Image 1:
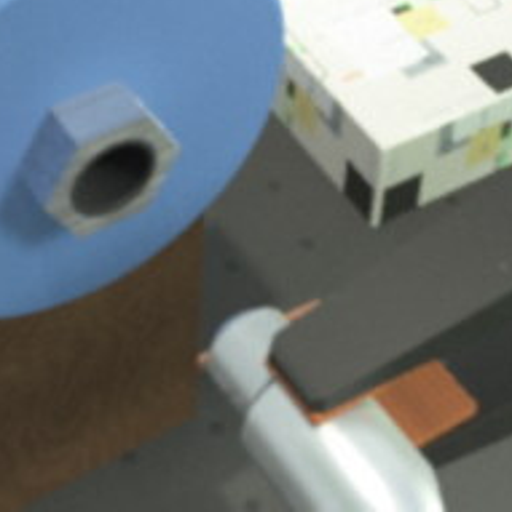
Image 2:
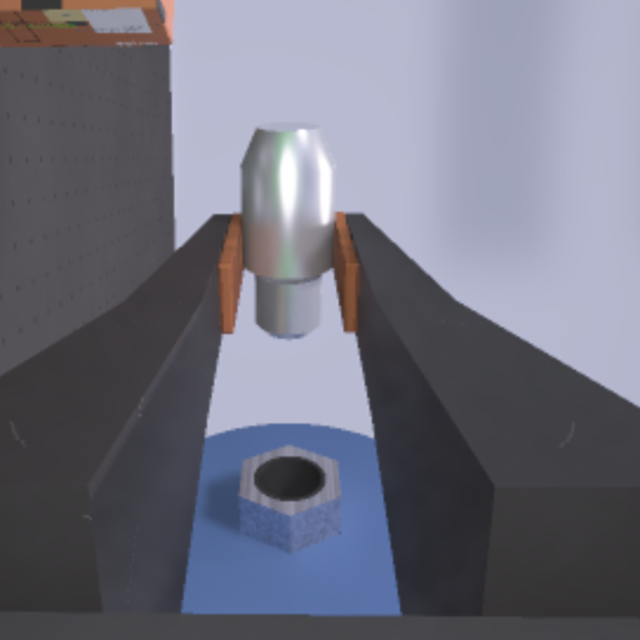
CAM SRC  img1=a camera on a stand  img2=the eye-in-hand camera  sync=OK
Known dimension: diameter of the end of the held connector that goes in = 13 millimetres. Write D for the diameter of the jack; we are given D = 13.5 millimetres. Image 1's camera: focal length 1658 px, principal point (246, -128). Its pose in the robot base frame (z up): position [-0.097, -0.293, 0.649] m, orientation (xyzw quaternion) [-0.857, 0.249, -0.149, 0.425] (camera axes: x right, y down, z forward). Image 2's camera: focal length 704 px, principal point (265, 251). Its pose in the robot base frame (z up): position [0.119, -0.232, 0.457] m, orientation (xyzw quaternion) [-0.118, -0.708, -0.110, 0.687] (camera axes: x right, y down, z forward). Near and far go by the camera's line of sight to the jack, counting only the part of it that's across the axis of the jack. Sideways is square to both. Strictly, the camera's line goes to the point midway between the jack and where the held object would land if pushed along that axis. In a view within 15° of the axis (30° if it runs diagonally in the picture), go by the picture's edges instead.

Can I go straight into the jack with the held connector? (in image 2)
Yes. It's lined up and straight, so guide it straight in.
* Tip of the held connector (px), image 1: (237, 334)
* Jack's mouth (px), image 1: (114, 178)
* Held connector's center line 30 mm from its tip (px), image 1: (365, 494)
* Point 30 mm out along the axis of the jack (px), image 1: (219, 310)
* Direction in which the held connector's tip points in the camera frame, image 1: [-0.55, -0.51, 0.66]
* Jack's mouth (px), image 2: (289, 477)
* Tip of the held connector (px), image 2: (288, 329)
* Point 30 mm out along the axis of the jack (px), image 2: (289, 351)
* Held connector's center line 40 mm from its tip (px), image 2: (288, 126)
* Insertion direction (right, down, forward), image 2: [0.02, 0.95, 0.32]
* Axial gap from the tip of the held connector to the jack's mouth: 34.8 mm
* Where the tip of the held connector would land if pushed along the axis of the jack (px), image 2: (289, 477)
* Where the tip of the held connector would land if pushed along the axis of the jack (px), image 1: (114, 178)
